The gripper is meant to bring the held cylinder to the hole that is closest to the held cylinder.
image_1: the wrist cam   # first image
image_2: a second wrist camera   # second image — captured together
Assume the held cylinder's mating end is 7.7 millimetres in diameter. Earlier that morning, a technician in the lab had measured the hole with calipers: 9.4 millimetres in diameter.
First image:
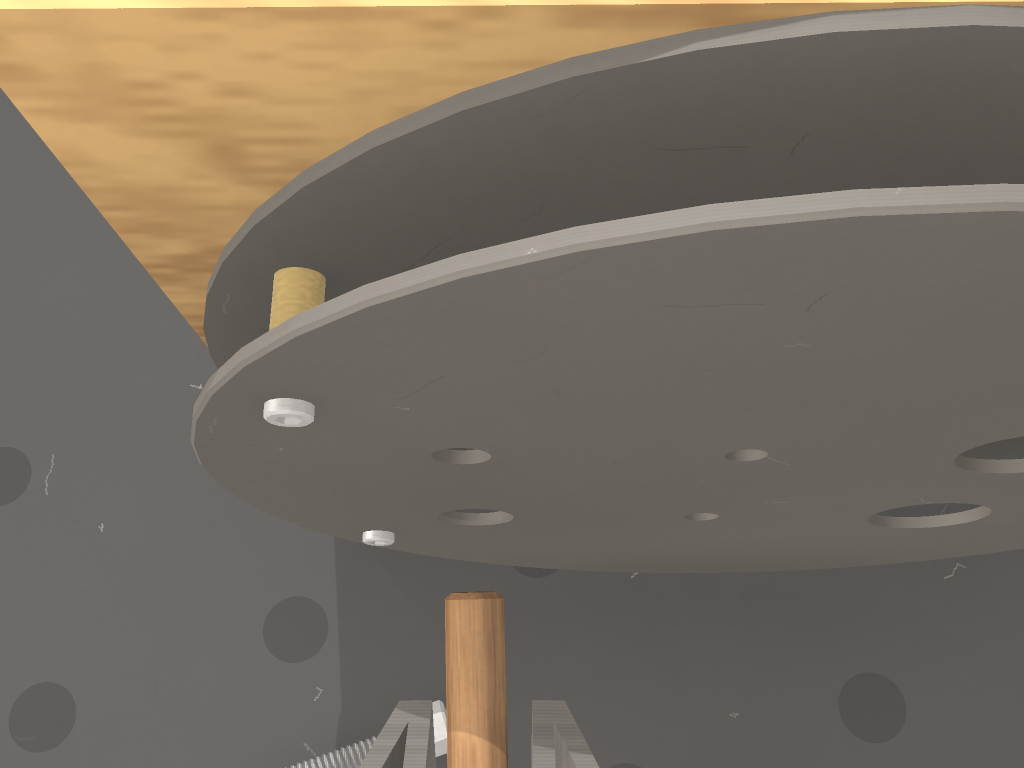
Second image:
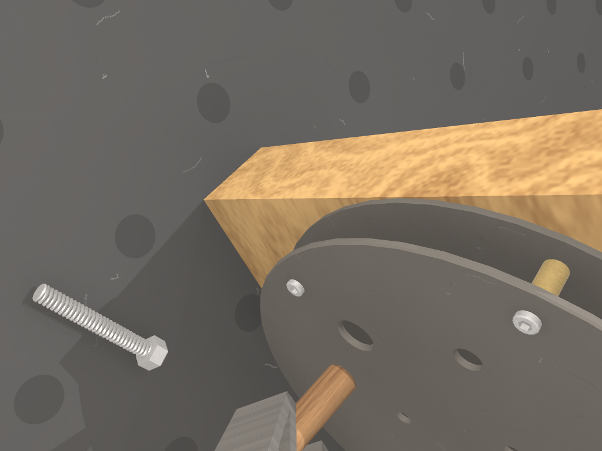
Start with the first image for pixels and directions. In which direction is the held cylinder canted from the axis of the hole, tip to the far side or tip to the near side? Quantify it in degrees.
9 deg to the near side
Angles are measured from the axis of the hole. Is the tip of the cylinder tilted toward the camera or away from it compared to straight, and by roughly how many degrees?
Toward the camera, 9°
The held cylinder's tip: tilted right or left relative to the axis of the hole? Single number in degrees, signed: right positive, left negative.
-2
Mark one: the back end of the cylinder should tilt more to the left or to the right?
left
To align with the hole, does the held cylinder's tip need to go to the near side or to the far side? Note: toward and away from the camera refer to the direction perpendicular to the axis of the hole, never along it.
far side
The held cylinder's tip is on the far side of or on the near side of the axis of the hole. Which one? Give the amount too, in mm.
4.7 mm to the near side
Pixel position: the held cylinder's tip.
(474, 592)
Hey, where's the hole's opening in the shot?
(475, 517)
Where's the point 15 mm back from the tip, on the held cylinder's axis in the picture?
(476, 711)
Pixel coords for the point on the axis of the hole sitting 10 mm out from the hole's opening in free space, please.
(474, 590)
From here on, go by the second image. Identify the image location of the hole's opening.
(355, 335)
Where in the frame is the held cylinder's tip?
(345, 374)
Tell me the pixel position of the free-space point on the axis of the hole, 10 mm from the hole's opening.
(332, 366)
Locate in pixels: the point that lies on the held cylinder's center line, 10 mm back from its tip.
(316, 407)
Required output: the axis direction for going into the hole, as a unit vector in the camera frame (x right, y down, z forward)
[0.58, -0.63, 0.52]
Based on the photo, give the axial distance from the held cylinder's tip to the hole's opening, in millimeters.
11.0
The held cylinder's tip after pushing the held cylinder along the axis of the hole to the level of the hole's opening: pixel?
(370, 339)
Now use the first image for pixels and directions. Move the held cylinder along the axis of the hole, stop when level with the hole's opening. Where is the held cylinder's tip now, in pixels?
(475, 509)
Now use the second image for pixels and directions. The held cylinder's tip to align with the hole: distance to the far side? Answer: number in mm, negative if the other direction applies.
3.3
